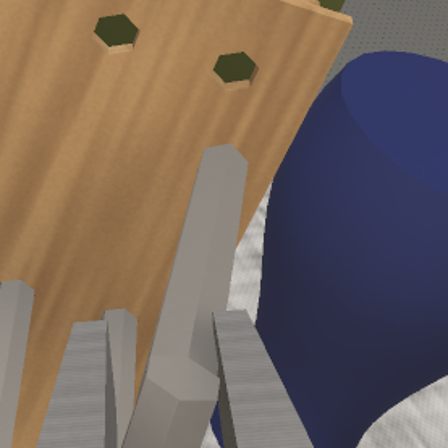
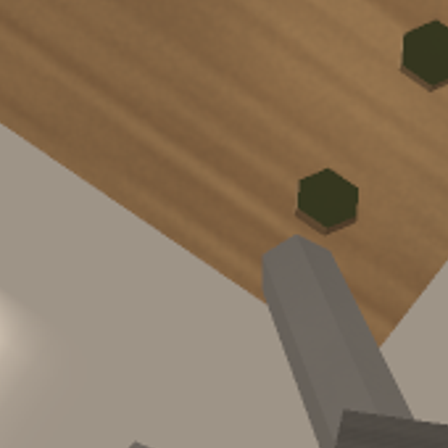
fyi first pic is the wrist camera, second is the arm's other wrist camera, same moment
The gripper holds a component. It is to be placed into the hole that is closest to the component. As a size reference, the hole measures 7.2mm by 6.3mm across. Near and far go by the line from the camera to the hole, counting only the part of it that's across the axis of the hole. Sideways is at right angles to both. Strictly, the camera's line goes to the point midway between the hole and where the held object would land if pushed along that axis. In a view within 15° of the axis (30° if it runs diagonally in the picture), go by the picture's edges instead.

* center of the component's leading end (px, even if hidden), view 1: (222, 165)
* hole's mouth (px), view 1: (234, 71)
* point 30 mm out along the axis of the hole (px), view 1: (244, 197)
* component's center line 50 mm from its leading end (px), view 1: (184, 352)
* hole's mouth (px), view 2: (326, 202)
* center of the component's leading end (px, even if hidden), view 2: (295, 269)
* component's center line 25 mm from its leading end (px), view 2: (346, 387)
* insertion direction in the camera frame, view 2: [0.15, -0.31, 0.94]
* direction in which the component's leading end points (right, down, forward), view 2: [-0.16, -0.28, 0.95]
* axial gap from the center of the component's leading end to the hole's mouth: 23.7 mm
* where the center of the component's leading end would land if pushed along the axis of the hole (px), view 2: (334, 180)
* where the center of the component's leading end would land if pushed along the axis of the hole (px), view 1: (218, 69)
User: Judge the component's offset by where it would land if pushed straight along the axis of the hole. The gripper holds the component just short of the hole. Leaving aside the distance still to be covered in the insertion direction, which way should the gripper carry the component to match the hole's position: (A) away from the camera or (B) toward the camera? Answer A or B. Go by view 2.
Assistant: A
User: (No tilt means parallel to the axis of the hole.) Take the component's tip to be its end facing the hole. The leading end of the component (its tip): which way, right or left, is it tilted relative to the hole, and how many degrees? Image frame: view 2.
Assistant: Left, 16°
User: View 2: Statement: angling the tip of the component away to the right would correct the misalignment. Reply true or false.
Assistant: true
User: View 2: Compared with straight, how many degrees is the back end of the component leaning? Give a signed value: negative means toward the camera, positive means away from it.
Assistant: -9°
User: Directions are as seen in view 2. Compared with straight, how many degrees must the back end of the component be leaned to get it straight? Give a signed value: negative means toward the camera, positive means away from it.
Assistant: +9°
